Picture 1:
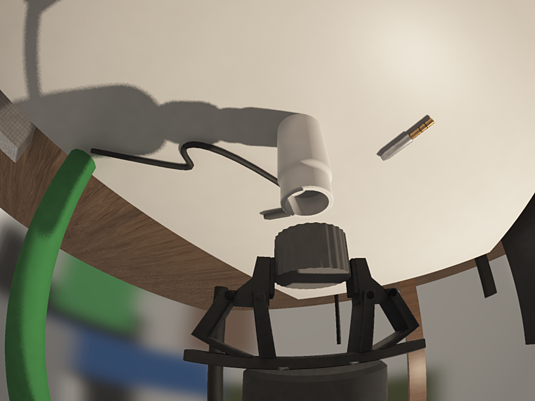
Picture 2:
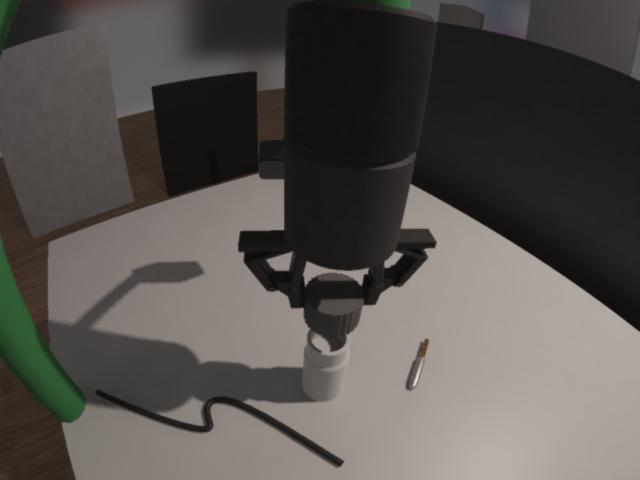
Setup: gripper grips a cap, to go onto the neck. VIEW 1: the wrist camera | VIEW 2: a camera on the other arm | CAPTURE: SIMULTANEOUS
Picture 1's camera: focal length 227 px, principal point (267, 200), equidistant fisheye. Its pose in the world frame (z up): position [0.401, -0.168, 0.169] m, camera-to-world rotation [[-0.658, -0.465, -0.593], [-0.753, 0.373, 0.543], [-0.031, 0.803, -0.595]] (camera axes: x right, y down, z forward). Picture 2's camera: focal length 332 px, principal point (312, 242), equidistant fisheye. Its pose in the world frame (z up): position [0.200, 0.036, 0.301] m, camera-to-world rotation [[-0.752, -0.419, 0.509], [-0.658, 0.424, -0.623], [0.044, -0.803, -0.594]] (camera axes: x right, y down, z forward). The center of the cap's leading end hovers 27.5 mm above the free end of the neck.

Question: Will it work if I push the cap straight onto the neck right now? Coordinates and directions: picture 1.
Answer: Yes. It's lined up and straight, so push it straight on.
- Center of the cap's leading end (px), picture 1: (310, 240)
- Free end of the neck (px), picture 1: (307, 204)
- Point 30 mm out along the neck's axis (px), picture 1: (310, 244)
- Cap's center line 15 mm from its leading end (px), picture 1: (311, 263)
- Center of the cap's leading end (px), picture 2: (331, 315)
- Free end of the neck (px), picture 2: (328, 337)
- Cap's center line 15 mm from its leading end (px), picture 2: (333, 302)
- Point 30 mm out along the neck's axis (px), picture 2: (332, 313)
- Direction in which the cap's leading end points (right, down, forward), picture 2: [-0.04, 0.80, 0.60]
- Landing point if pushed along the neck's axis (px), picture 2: (328, 336)
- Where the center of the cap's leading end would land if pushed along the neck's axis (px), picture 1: (307, 203)
